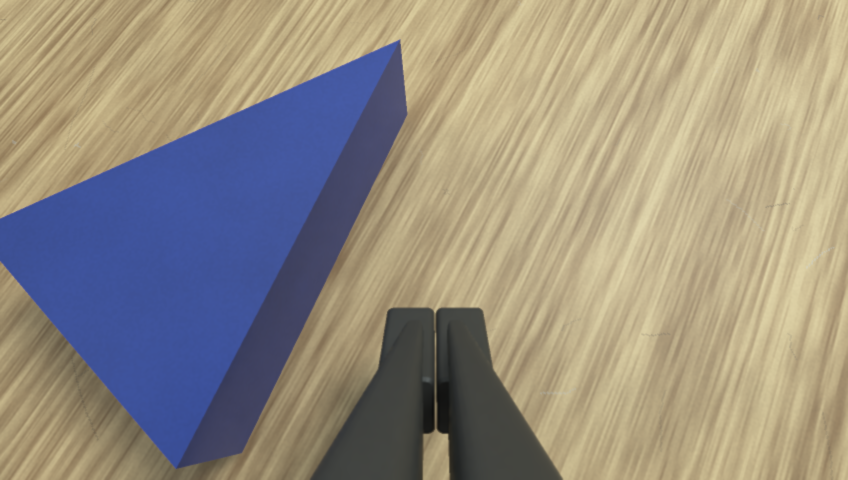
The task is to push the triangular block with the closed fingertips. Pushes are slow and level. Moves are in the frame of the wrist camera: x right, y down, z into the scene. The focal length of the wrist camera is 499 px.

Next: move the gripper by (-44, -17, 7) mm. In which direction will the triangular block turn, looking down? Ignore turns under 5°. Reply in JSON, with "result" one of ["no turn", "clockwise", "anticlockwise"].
{"result": "no turn"}

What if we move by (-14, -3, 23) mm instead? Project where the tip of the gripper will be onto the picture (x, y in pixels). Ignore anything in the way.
(377, 302)

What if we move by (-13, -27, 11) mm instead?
(375, 204)

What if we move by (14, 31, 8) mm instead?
(498, 465)
